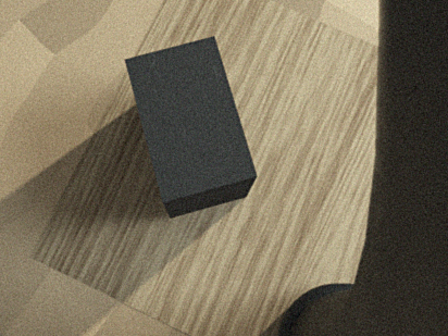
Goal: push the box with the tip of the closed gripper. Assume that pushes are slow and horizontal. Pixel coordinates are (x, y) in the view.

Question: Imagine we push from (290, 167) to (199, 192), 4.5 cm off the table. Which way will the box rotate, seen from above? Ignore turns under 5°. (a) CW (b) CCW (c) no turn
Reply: a
